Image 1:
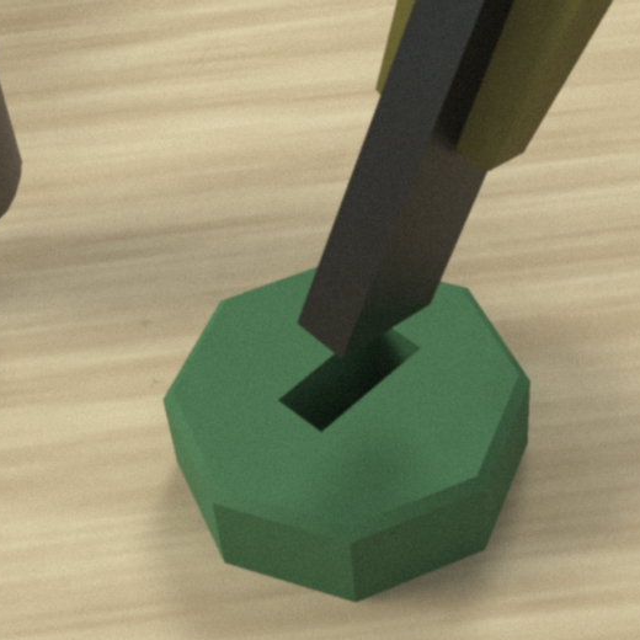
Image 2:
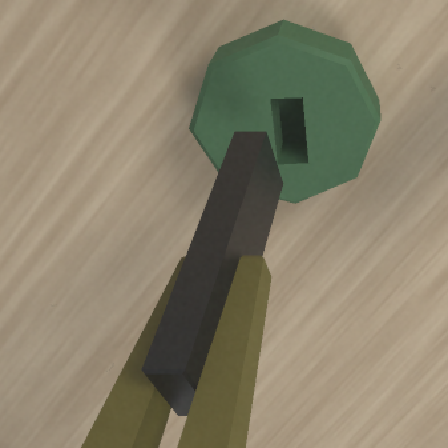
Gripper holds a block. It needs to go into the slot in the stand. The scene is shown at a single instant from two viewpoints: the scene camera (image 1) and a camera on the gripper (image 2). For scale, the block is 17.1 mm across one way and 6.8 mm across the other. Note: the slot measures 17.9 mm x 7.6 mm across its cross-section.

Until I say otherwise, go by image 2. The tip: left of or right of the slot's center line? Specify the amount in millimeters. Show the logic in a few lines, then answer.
Tip at (260, 157), slot at (290, 131)
Gap along the axis ≈ 15.4 mm
Pushed straight in, it lands at (269, 127)
Its miss has a component of 21.3 px left
Scale that way ≈ 4.26 px/mm
Offset = 21.3 / 4.26 = 5.0 mm
=> 5.0 mm left

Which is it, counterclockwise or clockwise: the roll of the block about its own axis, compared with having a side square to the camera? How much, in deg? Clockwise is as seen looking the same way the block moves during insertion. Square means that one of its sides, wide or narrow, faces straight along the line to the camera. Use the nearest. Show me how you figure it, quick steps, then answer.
Across its tip, its midline runs from (247, 157) to (273, 157)
Square to the camera, that would run from (247, 153) to (273, 161)
So it's rolled about 25° counterclockwise
=> 25 deg counterclockwise

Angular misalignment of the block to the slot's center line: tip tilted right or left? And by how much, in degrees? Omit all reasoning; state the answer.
3 deg right

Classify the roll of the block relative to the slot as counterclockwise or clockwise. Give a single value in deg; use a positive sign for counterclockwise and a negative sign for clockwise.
3

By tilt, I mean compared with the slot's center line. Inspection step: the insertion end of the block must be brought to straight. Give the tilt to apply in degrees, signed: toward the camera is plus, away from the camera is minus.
-21°

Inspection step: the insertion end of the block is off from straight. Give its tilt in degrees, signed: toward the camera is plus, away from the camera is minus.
21°
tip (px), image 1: (364, 316)
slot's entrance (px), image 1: (350, 373)
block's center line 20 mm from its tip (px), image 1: (418, 180)
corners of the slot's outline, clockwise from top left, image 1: (277, 400), (377, 318), (420, 347), (321, 432)
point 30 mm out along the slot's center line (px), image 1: (334, 200)
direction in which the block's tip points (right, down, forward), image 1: [-0.30, 0.71, 0.64]
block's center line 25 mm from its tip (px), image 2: (228, 252)
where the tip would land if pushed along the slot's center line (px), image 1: (370, 400)
